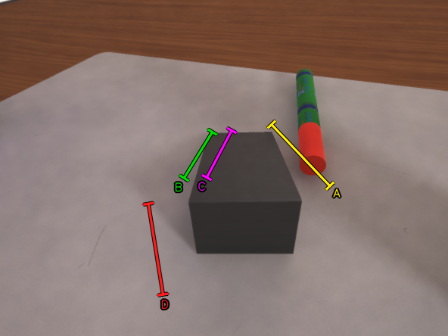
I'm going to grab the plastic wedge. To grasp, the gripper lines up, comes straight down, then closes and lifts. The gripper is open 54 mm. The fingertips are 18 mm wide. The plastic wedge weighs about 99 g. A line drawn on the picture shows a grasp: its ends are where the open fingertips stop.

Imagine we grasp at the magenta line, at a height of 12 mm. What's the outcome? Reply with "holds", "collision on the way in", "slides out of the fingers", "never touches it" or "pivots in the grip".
collision on the way in
